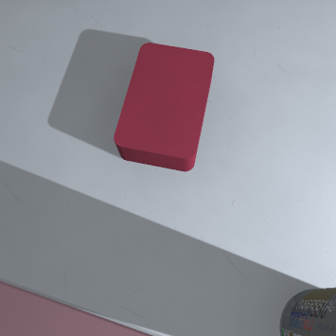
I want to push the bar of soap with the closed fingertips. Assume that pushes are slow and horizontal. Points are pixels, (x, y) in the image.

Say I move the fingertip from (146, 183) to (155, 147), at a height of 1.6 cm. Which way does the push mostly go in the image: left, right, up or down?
up

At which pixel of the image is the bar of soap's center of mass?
(166, 105)

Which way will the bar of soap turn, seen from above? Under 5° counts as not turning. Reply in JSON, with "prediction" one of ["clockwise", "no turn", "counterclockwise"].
{"prediction": "no turn"}
